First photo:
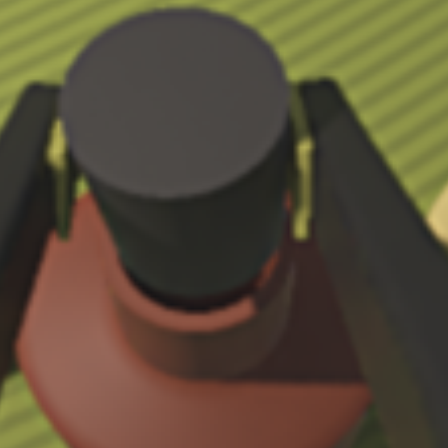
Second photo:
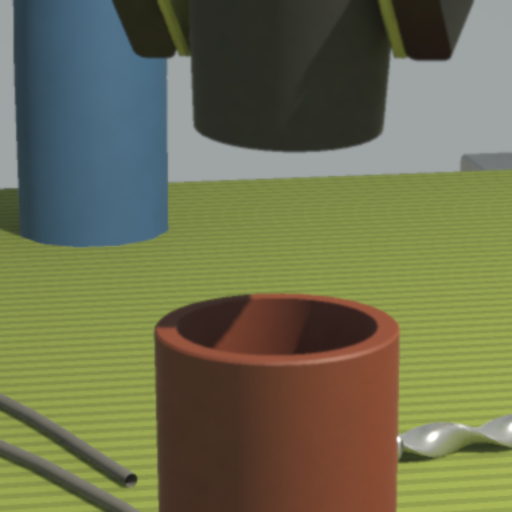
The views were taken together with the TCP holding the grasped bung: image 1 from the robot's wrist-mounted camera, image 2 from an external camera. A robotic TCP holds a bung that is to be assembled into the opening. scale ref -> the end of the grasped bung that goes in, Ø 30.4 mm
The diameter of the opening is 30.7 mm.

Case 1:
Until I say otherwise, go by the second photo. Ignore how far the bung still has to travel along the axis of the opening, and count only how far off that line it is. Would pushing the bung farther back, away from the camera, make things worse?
Yes
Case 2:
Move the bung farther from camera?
No
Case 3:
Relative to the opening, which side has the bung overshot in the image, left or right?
Right
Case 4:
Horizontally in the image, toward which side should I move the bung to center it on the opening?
The left.
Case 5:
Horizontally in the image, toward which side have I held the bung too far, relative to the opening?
The right.
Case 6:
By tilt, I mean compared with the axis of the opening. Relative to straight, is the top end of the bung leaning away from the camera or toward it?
It leans 5 degrees toward the camera.
